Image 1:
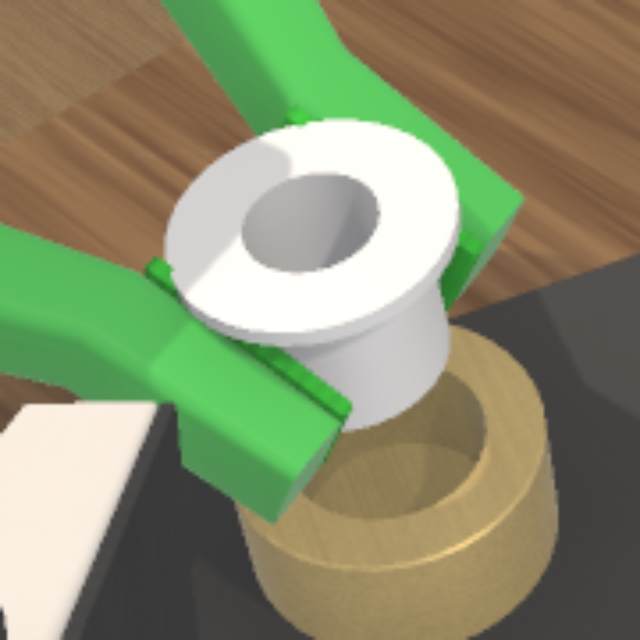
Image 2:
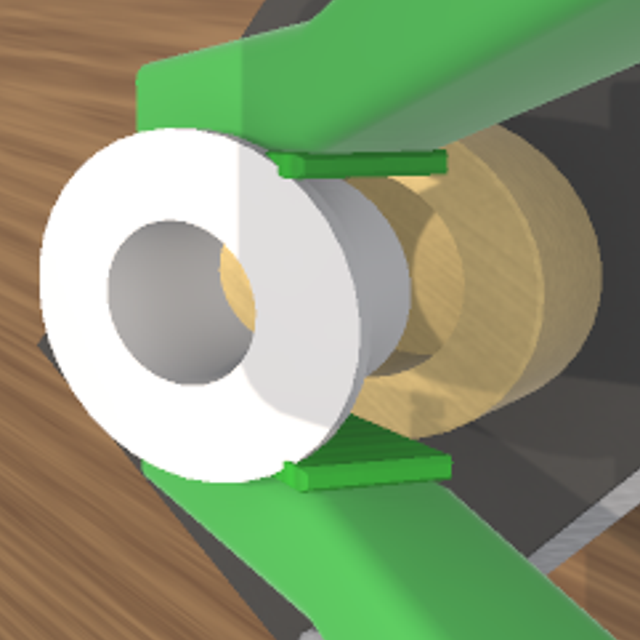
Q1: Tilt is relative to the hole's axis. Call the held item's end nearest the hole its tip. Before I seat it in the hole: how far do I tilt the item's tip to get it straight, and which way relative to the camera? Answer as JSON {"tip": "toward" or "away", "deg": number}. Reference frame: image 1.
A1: {"tip": "away", "deg": 1.6}

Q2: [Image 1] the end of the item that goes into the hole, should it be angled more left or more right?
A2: left

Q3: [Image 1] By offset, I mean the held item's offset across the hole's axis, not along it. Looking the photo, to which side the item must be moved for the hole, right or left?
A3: Right
